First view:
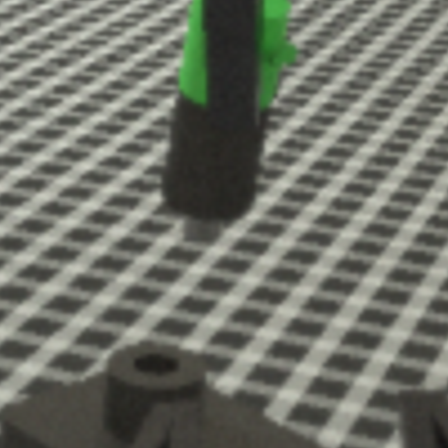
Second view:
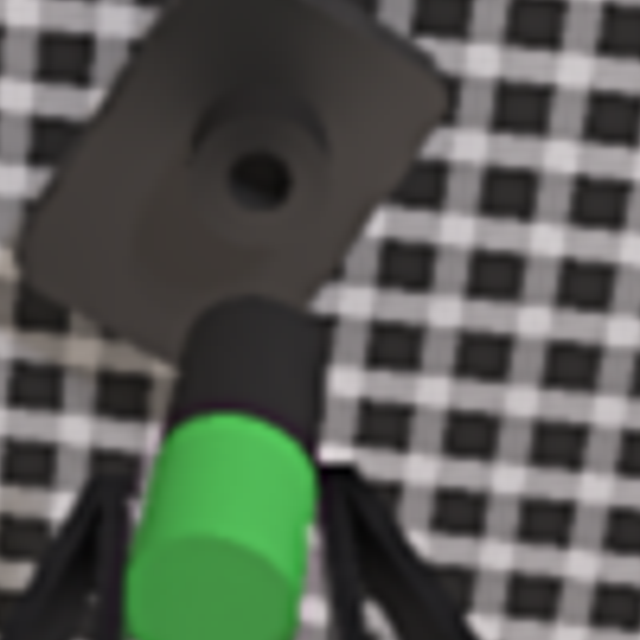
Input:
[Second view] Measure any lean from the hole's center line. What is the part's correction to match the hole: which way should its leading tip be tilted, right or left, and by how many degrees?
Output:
Left, 6 degrees

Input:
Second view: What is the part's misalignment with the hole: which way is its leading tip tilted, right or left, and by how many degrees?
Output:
Right, 6 degrees

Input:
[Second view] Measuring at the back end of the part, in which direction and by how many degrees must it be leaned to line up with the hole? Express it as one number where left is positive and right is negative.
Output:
-6°

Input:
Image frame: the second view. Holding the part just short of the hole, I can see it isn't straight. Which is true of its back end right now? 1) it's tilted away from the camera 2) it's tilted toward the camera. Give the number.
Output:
1

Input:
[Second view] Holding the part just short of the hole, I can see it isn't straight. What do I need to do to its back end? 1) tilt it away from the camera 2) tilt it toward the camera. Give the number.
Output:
2

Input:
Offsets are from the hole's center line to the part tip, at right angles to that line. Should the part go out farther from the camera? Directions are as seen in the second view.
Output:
No
